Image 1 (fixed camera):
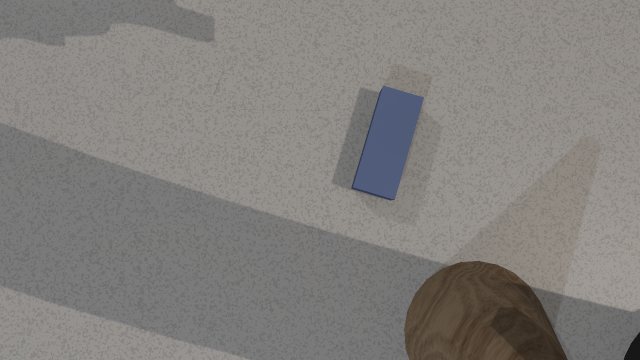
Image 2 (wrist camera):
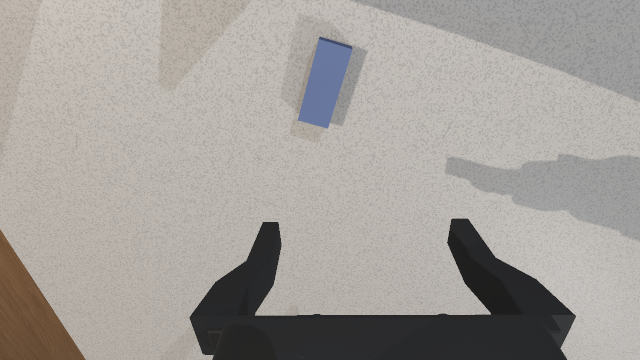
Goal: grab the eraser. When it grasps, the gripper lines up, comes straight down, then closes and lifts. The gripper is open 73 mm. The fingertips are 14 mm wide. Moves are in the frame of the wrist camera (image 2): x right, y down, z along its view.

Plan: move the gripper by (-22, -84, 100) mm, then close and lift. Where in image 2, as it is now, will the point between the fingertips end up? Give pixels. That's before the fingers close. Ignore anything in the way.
(315, 95)

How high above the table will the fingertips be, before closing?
4 mm

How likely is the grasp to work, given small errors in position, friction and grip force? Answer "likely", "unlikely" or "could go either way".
likely
